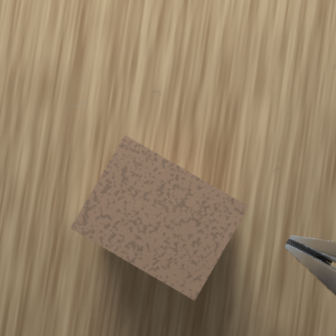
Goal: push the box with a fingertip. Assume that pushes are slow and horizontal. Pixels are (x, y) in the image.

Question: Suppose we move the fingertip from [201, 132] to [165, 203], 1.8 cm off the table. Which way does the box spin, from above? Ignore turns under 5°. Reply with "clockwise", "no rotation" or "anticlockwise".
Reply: no rotation
